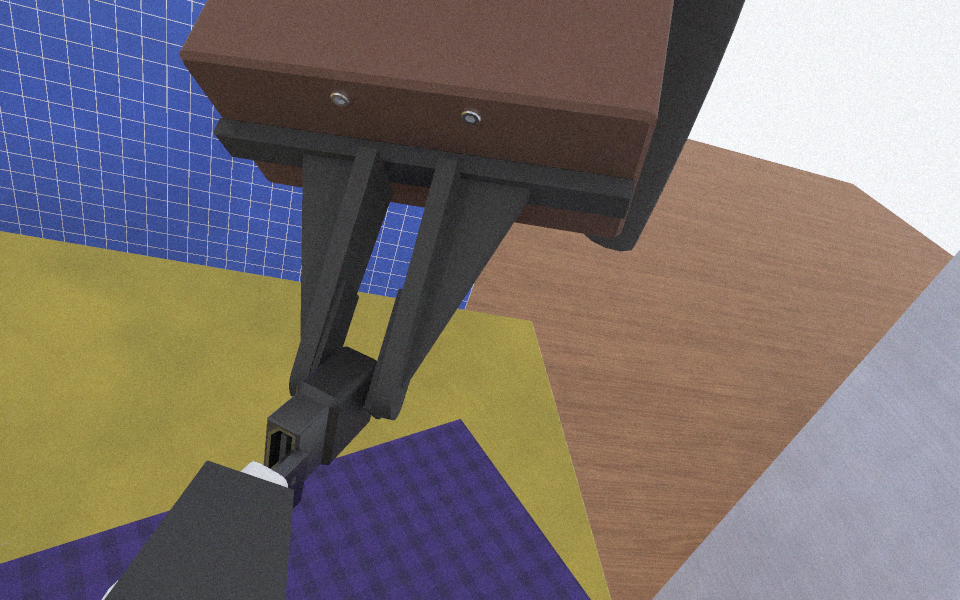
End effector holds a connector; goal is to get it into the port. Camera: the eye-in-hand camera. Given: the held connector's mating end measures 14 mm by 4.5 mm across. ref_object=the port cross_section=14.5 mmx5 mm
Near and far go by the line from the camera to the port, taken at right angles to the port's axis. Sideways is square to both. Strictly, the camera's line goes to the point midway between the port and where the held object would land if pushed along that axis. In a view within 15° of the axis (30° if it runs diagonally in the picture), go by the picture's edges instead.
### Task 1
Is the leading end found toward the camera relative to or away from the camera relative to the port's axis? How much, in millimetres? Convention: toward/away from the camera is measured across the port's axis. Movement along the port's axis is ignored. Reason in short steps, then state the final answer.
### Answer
Leading end at (296, 472), port at (279, 457)
Gap along the axis ≈ 0.1 mm
Pushed straight in, it lands at (296, 471)
Its miss has a component of 2.0 px toward the camera
Scale that way ≈ 2.97 px/mm
Offset = 2.0 / 2.97 = 0.7 mm
Final answer: Toward, 0.7 mm

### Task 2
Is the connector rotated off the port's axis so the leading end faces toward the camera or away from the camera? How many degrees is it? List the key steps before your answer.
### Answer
If it were straight, the connector would be seen about 56° from end-on
It's seen about 56° from end-on
Its tail end leans 56 - 56 = 0°
Final answer: 0°

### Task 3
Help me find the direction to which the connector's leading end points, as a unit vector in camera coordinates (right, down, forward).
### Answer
[0.37, -0.38, 0.85]

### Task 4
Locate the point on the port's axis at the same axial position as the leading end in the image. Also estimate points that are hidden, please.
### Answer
(279, 457)
